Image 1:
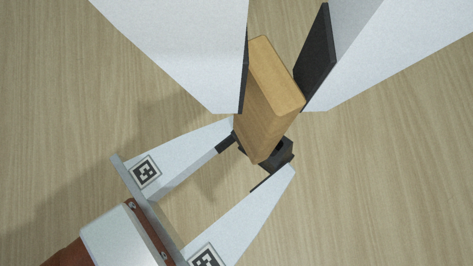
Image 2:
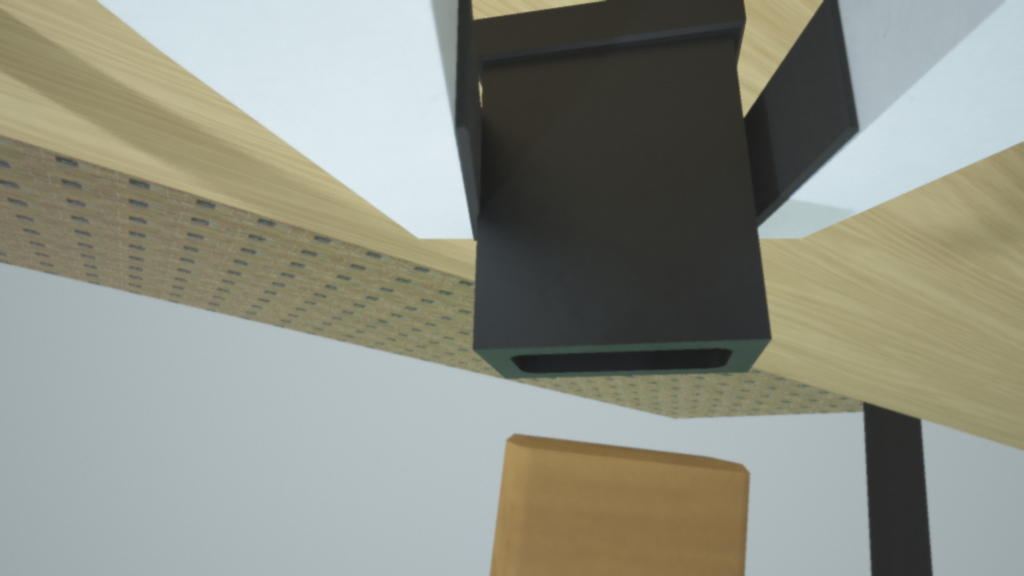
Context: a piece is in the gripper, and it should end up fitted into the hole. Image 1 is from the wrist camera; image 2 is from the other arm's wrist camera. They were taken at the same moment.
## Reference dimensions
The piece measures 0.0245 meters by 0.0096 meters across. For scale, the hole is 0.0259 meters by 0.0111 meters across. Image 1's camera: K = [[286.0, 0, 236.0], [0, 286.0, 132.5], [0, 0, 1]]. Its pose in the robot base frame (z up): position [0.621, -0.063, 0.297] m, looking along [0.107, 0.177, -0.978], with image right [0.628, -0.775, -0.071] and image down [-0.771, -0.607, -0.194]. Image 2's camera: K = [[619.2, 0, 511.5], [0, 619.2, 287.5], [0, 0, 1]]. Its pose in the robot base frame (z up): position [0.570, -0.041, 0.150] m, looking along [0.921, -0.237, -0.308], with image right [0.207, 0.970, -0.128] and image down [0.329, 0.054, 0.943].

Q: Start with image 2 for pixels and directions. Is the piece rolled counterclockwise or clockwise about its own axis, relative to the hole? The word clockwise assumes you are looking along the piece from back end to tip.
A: clockwise

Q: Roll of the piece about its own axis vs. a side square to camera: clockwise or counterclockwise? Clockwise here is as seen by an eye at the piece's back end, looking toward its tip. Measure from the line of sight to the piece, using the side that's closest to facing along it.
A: clockwise

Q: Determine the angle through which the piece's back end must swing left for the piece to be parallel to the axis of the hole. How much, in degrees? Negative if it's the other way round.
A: -8

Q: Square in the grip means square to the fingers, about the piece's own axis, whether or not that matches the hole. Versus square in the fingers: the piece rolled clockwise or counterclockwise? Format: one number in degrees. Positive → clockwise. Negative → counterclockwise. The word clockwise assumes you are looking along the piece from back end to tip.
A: -25

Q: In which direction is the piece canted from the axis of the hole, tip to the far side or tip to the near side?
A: near side

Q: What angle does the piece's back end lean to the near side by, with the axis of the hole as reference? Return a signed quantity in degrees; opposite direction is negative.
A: -8

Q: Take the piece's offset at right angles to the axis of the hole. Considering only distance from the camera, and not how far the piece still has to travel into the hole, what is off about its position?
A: It is too close to the camera

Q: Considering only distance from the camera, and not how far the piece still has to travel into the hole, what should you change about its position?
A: Move it farther from the camera
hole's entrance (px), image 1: [261, 137]
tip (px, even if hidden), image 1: [250, 142]
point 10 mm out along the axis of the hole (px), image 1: [259, 132]
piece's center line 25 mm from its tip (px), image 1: [254, 128]
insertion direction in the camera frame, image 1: [0.16, 0.27, 0.95]
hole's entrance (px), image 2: [618, 362]
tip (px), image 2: [625, 448]
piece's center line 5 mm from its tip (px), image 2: [621, 497]
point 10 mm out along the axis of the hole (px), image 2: [622, 445]
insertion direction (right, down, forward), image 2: [0.01, -0.94, 0.33]
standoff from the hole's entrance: 10.9 mm
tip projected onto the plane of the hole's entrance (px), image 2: [620, 347]
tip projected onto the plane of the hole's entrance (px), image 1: [252, 146]
